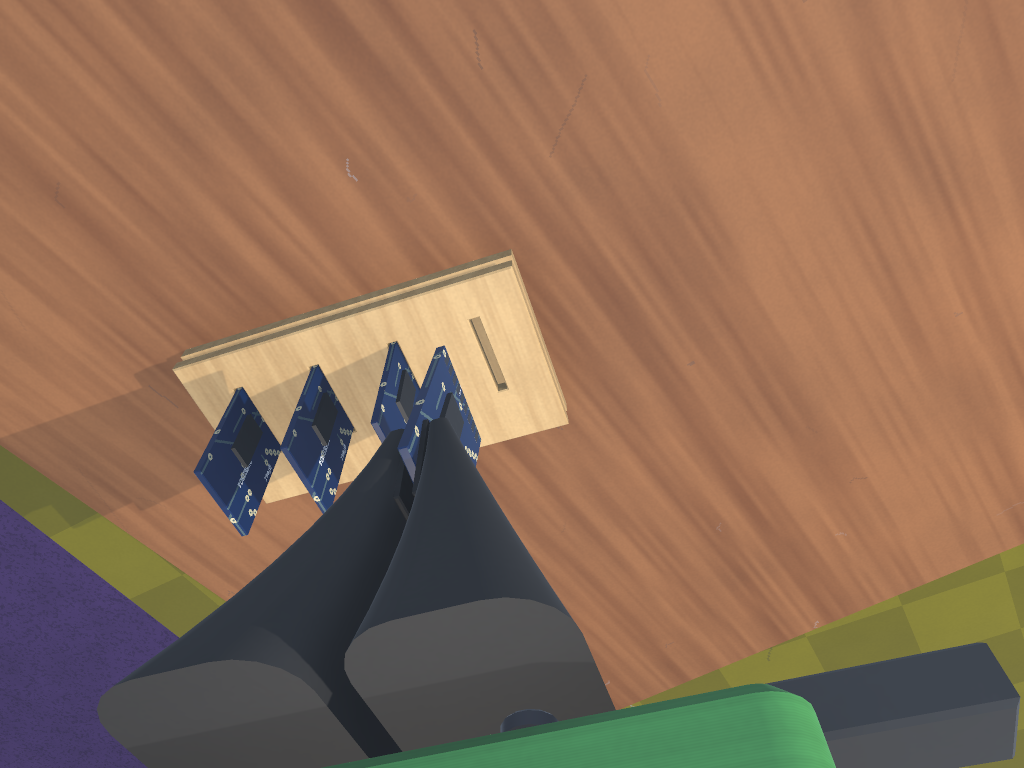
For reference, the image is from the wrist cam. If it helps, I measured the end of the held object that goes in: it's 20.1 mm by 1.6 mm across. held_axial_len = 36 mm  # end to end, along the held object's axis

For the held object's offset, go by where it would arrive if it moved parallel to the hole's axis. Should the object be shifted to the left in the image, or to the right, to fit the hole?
It should be shifted to the right.
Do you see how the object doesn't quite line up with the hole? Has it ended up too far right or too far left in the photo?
It's ended up too far left.
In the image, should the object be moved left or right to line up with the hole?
Right
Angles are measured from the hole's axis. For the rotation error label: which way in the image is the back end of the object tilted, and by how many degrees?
Left, 4°
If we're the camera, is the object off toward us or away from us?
toward us
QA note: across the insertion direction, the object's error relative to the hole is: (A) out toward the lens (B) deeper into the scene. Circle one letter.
A
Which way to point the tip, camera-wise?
Toward the camera.
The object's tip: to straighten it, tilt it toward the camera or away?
Toward, by 8°.
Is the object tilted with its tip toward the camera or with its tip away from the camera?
It's tilted 8° with its tip away from the camera.
